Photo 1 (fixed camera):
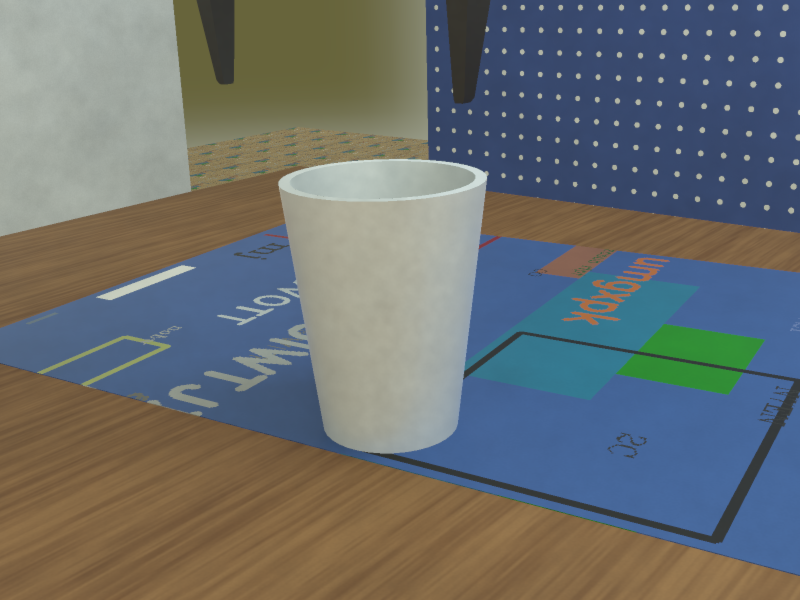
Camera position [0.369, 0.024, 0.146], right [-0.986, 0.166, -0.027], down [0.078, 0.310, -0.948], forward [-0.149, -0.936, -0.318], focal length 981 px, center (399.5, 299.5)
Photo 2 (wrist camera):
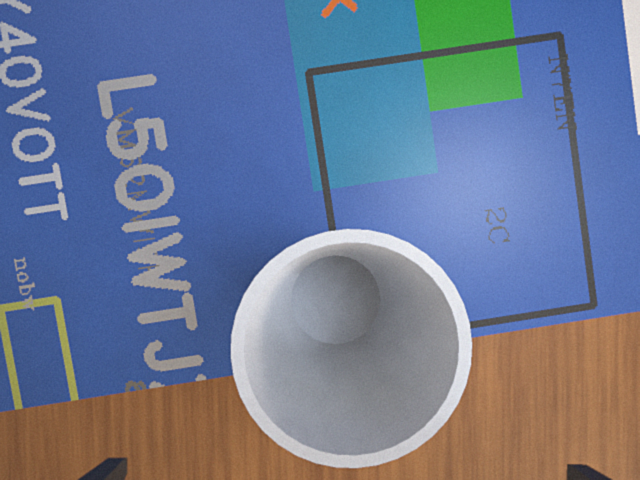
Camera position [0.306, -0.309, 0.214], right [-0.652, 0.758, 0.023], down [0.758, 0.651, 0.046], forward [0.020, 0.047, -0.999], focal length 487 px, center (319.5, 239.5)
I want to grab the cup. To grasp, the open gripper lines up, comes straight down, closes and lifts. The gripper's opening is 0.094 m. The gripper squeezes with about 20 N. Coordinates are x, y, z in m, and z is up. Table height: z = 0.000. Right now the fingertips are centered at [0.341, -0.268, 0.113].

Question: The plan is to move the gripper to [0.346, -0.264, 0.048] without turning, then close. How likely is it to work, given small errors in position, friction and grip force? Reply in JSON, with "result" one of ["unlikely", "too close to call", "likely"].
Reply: {"result": "too close to call"}
